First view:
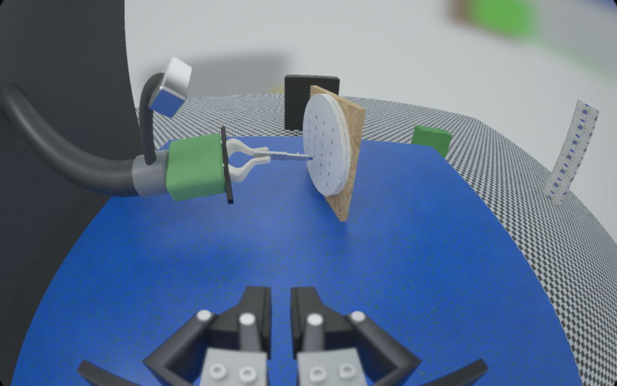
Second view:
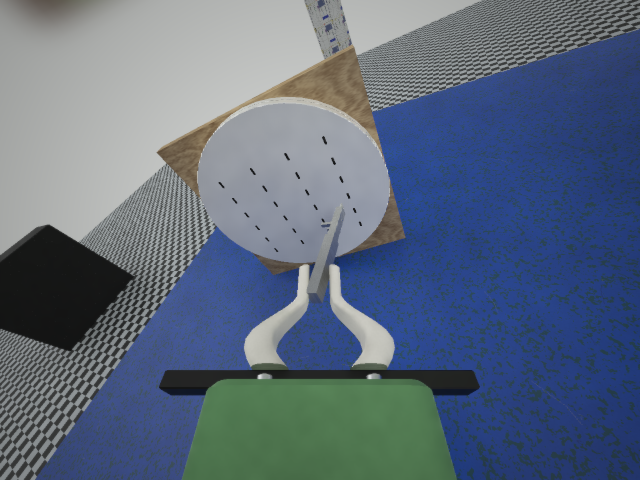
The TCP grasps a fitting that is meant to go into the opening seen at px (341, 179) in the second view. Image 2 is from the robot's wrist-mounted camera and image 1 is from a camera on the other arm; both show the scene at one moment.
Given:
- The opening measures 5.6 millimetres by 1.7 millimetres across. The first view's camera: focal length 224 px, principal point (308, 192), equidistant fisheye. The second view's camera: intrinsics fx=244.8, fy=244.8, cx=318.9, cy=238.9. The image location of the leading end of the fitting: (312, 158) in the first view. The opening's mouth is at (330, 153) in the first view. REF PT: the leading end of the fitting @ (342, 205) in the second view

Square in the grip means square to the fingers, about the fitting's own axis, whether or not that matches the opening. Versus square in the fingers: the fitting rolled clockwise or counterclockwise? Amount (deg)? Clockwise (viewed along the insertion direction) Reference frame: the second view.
Can't tell exactly from this view: probably between 9 degrees counterclockwise and 46 degrees counterclockwise. A closer look or another angle would help.

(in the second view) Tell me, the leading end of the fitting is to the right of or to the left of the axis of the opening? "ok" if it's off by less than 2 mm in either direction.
ok

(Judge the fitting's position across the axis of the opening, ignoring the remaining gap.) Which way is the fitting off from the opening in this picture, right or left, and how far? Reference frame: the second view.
Left, 1.4 mm

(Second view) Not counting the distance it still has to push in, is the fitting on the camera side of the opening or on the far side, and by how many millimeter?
On the far side, 5.9 mm.

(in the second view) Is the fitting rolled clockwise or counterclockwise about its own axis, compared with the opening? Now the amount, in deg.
Can't tell exactly from this view: probably between 19 degrees clockwise and 19 degrees counterclockwise. A closer look or another angle would help.
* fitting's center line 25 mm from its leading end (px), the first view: (292, 156)
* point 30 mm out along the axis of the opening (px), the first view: (307, 156)
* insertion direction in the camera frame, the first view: [0.94, -0.16, 0.29]
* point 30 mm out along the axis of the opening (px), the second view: (344, 206)
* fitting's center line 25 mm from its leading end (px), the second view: (334, 231)
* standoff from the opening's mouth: 21.8 mm
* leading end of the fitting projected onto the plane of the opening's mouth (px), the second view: (340, 187)
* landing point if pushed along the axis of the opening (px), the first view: (329, 156)

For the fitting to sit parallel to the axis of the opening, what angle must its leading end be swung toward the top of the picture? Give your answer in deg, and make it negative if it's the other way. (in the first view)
11

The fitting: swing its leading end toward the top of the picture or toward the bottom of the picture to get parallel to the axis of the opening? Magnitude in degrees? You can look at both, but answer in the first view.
up, 11 degrees
